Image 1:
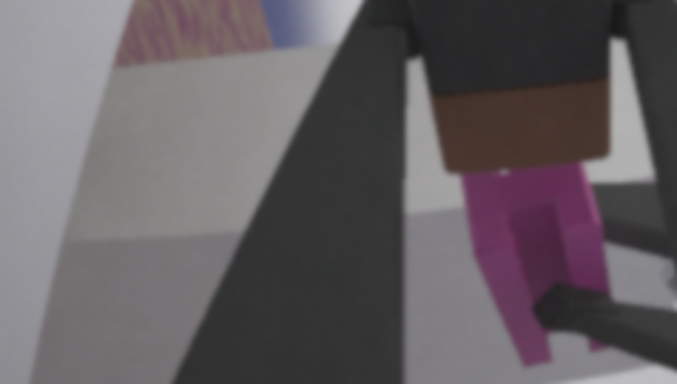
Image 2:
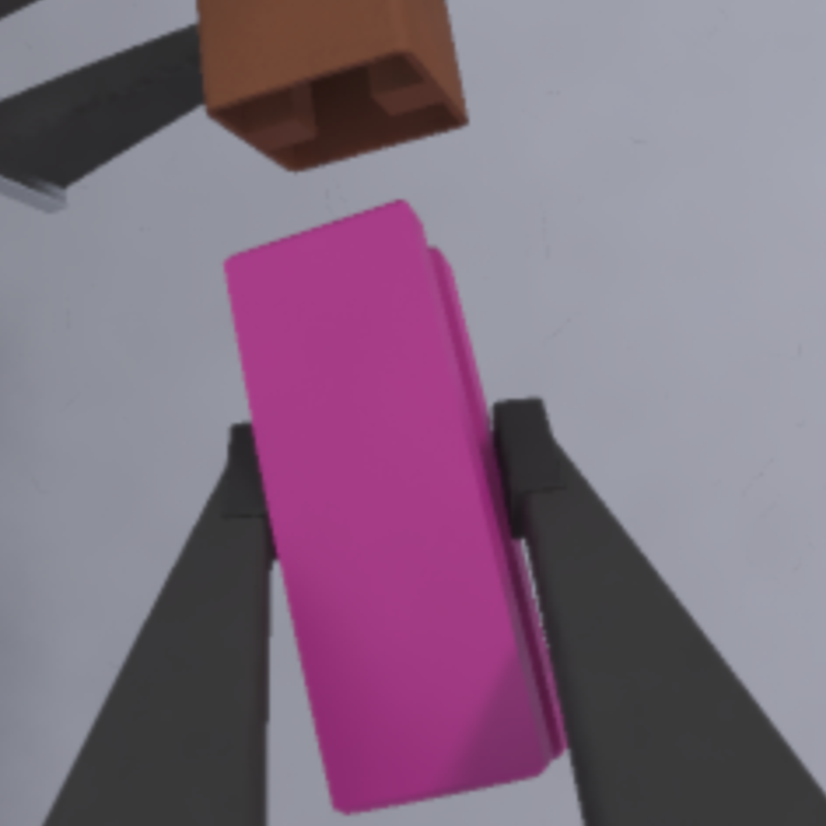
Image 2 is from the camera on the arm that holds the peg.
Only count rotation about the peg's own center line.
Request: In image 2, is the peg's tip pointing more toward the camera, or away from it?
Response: away
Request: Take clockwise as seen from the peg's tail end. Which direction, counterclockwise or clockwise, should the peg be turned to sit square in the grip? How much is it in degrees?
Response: clockwise, 15°
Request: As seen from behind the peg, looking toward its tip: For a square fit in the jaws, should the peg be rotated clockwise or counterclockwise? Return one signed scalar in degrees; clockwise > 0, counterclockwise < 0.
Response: 15
